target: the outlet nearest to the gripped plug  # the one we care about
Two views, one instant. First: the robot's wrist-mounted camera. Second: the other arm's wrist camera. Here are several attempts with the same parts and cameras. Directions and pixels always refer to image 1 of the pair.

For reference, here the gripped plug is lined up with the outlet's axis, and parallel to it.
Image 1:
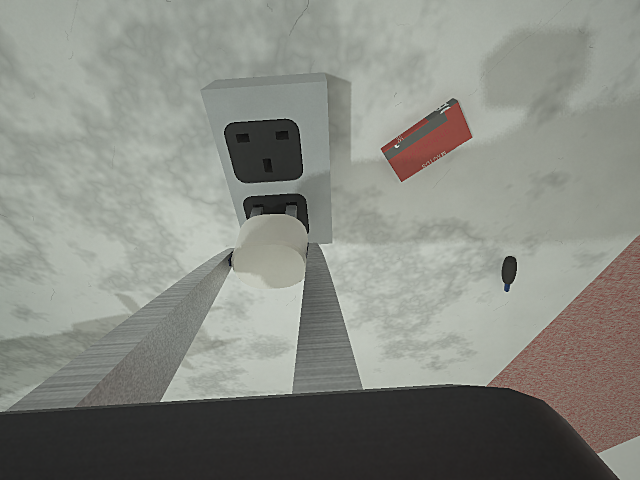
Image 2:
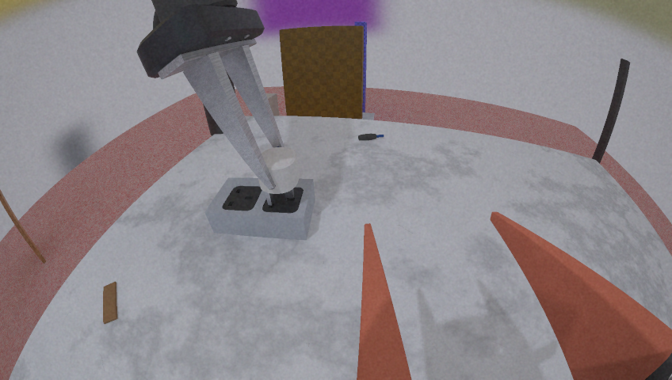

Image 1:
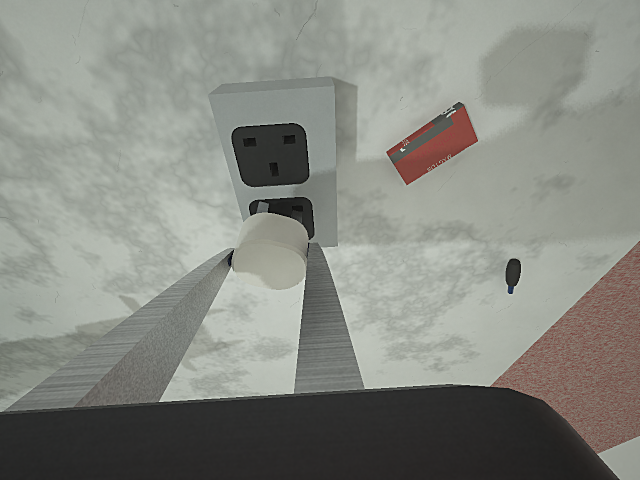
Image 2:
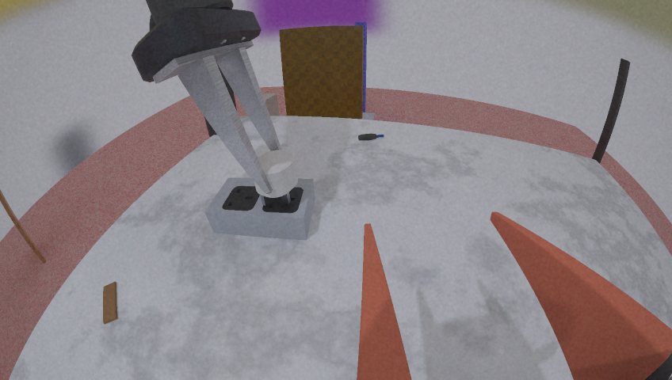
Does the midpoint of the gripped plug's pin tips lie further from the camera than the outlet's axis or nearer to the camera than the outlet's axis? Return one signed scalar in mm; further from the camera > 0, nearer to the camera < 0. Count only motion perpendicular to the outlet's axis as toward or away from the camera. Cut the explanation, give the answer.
-1.1

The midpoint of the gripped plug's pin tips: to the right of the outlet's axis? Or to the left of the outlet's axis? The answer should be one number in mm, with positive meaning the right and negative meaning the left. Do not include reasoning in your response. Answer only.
-4.1

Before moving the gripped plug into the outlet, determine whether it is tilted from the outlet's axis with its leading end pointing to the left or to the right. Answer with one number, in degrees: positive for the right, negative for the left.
0

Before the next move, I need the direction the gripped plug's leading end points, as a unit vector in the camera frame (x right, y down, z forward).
[-0.04, -0.62, 0.78]

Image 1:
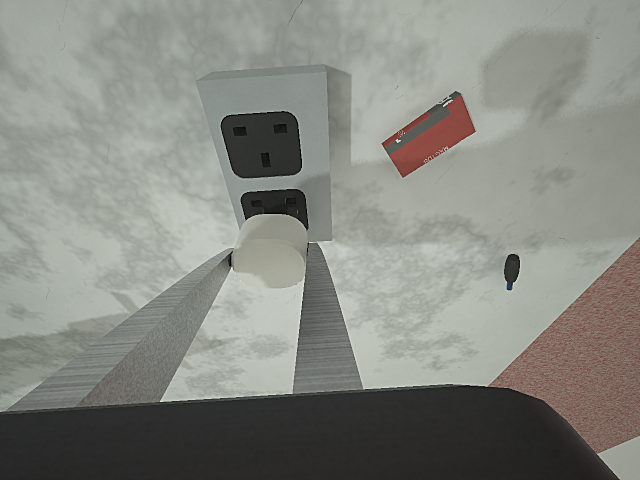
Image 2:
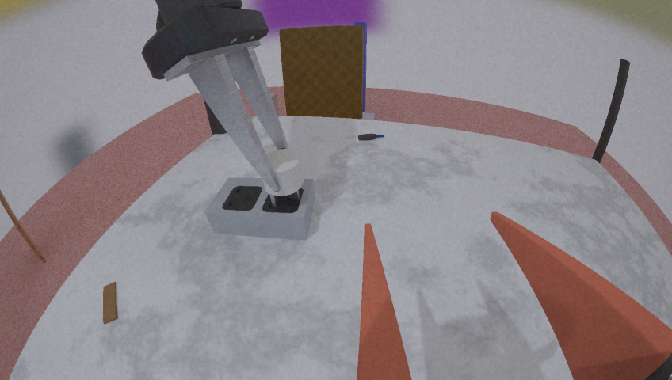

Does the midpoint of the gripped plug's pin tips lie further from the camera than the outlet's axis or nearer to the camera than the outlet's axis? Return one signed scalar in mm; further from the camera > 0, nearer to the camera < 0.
4.9

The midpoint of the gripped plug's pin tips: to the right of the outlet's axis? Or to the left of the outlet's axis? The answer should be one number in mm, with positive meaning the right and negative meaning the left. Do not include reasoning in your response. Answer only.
1.6

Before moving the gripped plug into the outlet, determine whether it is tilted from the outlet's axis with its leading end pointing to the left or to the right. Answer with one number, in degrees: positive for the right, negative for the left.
0

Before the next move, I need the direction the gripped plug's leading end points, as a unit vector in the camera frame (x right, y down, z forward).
[-0.03, -0.60, 0.80]
